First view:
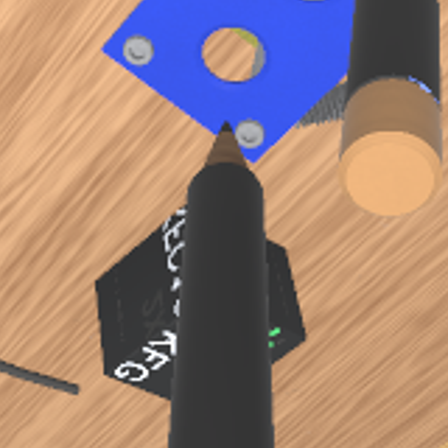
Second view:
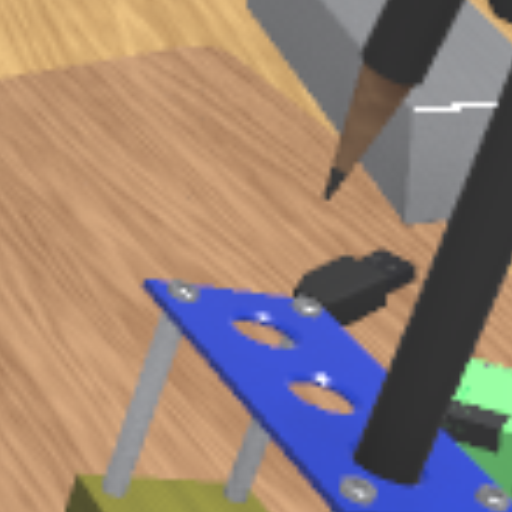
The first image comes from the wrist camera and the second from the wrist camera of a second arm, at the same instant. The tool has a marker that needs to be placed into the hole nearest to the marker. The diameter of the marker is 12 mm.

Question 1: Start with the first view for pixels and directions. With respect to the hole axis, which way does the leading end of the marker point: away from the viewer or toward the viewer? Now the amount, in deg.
9° away

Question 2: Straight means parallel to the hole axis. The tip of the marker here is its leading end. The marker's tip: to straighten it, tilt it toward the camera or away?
Toward, by 9°.

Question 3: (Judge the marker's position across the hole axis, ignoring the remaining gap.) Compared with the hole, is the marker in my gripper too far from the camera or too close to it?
It's too close to the camera.

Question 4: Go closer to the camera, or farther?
Farther.

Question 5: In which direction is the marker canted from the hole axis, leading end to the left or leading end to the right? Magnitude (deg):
5° left

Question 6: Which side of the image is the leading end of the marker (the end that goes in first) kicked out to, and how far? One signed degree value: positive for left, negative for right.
5°
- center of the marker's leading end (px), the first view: (226, 124)
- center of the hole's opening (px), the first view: (232, 58)
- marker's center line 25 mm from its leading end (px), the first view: (225, 189)
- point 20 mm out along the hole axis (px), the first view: (219, 110)
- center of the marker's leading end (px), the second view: (325, 198)
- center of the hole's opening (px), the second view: (265, 329)
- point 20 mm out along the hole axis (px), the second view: (301, 233)
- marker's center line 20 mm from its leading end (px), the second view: (372, 105)
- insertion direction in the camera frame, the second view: [-0.34, 0.86, 0.38]
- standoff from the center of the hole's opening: 28.8 mm
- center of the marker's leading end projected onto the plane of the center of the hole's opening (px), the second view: (273, 338)
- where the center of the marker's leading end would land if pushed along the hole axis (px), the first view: (245, 46)
